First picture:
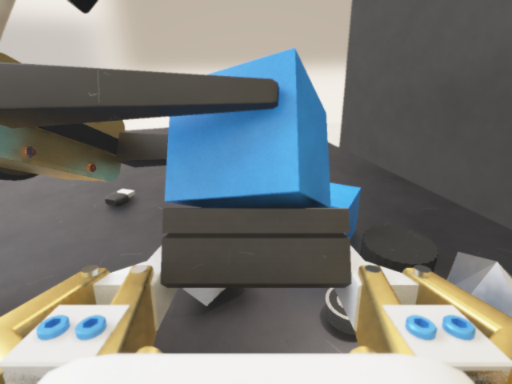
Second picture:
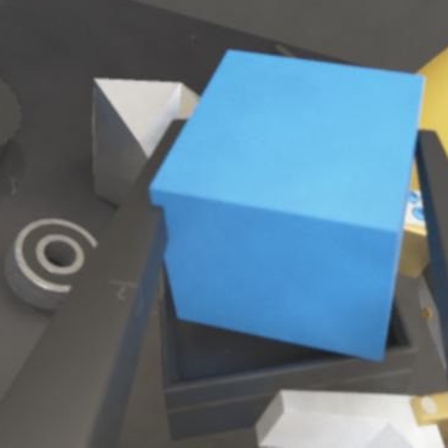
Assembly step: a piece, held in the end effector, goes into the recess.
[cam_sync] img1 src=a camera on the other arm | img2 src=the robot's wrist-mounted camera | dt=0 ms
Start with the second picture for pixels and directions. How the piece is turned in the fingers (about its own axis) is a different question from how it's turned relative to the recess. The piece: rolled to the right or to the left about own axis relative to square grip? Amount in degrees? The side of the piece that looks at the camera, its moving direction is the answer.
12° left

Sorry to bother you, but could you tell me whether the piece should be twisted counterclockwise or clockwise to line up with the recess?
Counterclockwise

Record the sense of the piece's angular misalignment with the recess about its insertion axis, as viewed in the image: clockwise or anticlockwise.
clockwise

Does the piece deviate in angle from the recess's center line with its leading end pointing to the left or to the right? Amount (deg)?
3° right

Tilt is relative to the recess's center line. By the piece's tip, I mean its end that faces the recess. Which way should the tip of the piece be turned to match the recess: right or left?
Left

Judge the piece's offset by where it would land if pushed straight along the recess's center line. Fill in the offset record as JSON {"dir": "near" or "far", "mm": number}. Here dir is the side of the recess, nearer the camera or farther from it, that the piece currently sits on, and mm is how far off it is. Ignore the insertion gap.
{"dir": "far", "mm": 2.0}

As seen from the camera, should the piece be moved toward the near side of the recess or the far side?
near

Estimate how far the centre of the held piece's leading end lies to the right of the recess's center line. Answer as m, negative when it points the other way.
0.0075

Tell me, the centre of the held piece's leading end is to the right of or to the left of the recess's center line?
right
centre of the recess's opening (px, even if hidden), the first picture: (255, 211)
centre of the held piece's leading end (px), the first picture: (256, 205)
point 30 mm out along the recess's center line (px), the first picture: (255, 143)
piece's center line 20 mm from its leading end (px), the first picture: (256, 158)
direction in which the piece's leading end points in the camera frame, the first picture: [0.00, 0.99, -0.17]
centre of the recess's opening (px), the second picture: (273, 267)
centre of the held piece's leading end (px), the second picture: (301, 257)
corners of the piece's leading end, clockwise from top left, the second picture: (240, 176), (407, 205), (381, 362), (178, 318)
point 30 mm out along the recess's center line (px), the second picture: (275, 187)
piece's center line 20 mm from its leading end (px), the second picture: (301, 206)
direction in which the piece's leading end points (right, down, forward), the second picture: [0.01, 0.76, 0.65]
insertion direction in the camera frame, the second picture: [-0.05, 0.77, 0.64]
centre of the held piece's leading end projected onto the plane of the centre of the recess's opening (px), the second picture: (301, 262)
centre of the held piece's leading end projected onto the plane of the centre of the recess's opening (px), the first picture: (256, 210)

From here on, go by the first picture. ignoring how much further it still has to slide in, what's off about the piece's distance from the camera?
it's too close

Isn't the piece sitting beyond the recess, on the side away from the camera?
No
